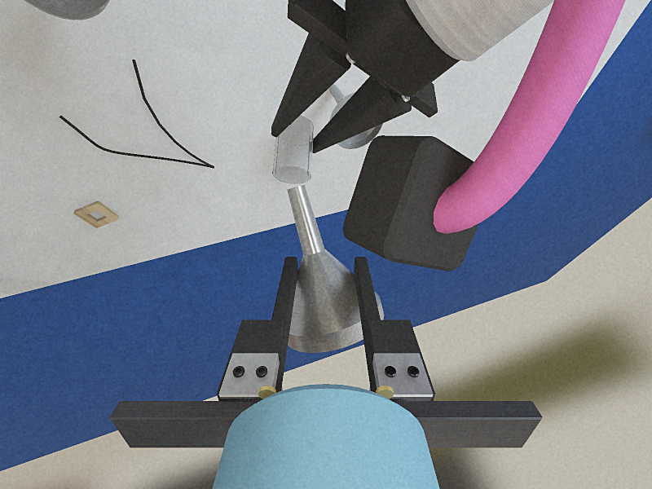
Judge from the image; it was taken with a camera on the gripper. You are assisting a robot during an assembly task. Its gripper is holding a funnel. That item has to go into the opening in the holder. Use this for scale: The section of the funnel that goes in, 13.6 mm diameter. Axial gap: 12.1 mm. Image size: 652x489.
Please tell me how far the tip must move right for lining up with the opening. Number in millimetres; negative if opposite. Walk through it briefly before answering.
Tip at (295, 187), opening at (291, 175)
Gap along the axis ≈ 12.1 mm
Pushed straight in, it lands at (296, 168)
Its miss has a component of 4.6 px right
Scale that way ≈ 1.64 px/mm
Offset = 4.6 / 1.64 = 2.8 mm
=> -2.8
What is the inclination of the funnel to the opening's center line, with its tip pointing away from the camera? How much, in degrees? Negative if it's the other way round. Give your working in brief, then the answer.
If it were straight, the funnel would be seen about 65° from end-on
It's seen about 87° from end-on
Its tail end leans 87 - 65 = 22° away from the camera, so its tip points toward the camera
=> -22
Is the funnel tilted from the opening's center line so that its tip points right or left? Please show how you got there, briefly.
Tip at (295, 187)
50 mm back along its center line: (318, 266)
If it were straight, that would be at (290, 271)
The difference has a component of 29.1 px right
At about 1.72 px/mm, that's 29.1 / 1.72 = 16.9 mm
Its tail end leans asin(16.9 / 50) = 20° that way, so its tip points left
=> Left
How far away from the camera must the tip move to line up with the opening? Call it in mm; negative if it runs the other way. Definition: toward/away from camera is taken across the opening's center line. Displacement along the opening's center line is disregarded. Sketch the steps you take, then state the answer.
Tip at (295, 187), opening at (291, 175)
Gap along the axis ≈ 12.1 mm
Pushed straight in, it lands at (296, 168)
Its miss has a component of 7.0 px toward the camera
Scale that way ≈ 0.79 px/mm
Offset = 7.0 / 0.79 = 8.9 mm
=> 8.9
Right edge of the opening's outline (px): (308, 177)
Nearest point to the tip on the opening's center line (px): (290, 193)
